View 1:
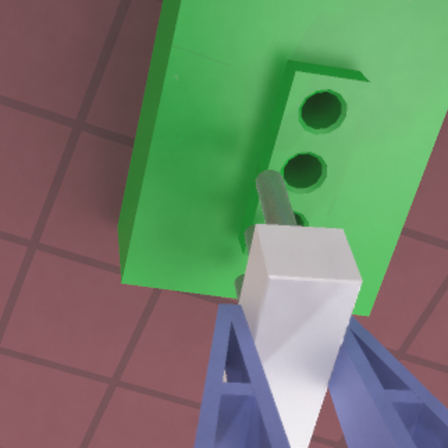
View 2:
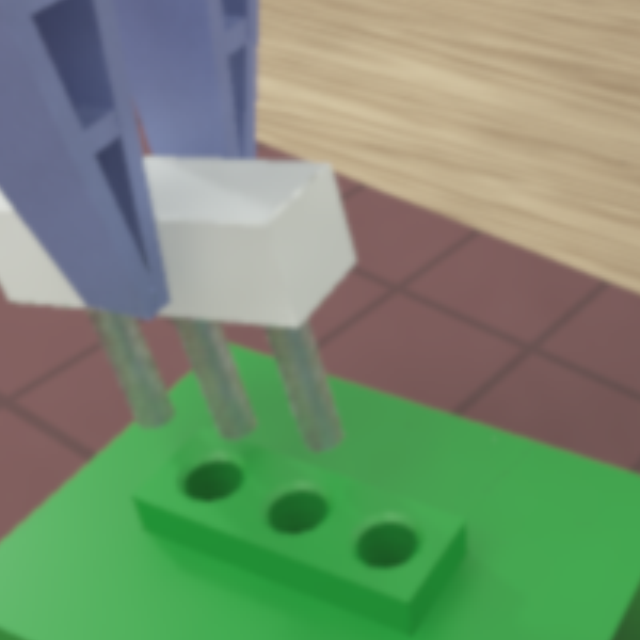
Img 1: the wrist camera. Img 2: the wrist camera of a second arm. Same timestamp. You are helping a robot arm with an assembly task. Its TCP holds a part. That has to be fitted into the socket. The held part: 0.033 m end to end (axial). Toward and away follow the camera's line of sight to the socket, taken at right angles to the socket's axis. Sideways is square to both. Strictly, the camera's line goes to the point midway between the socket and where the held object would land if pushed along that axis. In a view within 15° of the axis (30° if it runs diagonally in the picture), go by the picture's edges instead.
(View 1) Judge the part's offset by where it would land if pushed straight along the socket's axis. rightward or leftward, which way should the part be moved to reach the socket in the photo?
rightward
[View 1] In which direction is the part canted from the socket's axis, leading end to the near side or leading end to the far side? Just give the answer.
near side
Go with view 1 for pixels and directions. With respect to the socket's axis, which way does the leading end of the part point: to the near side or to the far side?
near side
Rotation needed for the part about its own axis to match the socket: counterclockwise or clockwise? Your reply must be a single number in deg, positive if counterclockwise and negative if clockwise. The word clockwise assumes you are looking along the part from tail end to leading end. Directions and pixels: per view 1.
-6
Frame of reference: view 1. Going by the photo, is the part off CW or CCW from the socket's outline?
It's off 6° CCW.
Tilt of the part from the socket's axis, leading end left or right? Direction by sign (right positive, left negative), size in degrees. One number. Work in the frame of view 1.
5
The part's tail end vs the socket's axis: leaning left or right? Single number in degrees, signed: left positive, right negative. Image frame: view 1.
5
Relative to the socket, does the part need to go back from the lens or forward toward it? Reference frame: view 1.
Forward toward the lens, 6.3 mm.
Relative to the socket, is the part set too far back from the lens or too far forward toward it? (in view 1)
Too far back from the lens, 6.3 mm.
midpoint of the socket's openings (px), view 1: [303, 173]
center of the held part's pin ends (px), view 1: [257, 234]
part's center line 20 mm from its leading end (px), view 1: [275, 311]
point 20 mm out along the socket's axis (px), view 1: [334, 229]
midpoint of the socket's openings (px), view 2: [297, 507]
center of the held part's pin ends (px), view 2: [237, 428]
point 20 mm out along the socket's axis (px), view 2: [269, 375]
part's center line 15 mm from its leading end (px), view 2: [198, 325]
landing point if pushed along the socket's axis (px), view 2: [241, 444]
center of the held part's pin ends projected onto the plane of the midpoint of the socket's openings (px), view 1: [254, 226]
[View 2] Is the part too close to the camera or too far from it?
Too far
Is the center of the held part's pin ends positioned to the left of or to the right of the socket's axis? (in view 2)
left
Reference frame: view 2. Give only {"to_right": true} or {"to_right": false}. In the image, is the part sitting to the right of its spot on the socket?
{"to_right": false}
